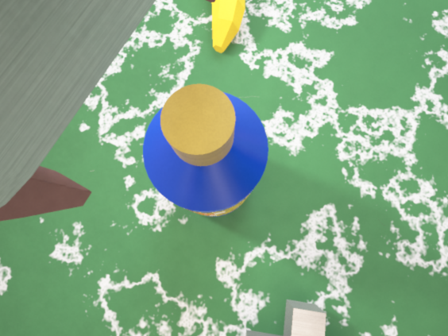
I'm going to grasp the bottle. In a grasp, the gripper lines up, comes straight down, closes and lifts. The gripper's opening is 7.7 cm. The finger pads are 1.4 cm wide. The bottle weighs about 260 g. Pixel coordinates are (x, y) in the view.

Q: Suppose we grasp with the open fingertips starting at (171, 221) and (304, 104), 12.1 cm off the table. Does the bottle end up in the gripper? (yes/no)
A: no
